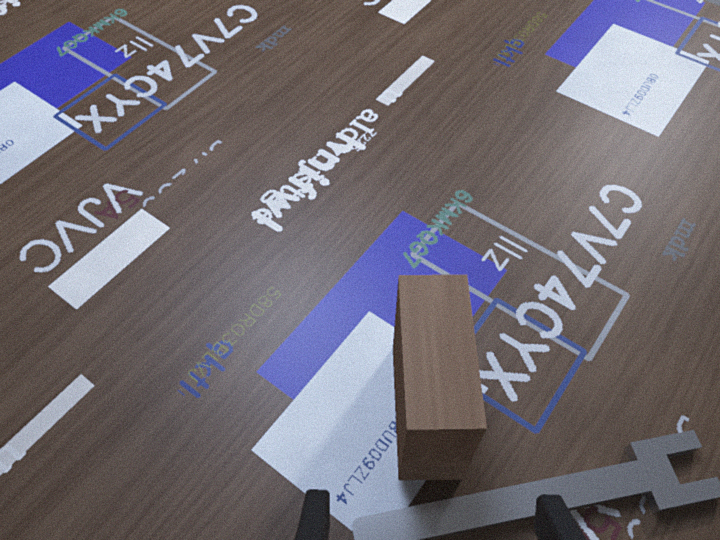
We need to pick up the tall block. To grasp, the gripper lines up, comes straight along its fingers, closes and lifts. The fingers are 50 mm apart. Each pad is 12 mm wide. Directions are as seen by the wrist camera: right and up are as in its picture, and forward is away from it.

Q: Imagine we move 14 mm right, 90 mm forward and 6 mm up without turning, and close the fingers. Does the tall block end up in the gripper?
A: Yes

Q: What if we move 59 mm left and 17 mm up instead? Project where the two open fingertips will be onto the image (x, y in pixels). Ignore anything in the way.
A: (89, 440) and (293, 445)

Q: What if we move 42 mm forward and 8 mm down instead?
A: (336, 482) and (496, 486)

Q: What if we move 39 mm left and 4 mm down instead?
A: (172, 524) and (376, 529)

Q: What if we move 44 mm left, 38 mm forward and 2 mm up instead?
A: (192, 455) and (355, 459)

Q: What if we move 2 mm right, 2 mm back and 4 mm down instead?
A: (339, 528) and (547, 533)

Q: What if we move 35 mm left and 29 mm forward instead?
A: (215, 470) and (386, 473)

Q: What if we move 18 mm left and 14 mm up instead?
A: (256, 452) and (461, 456)
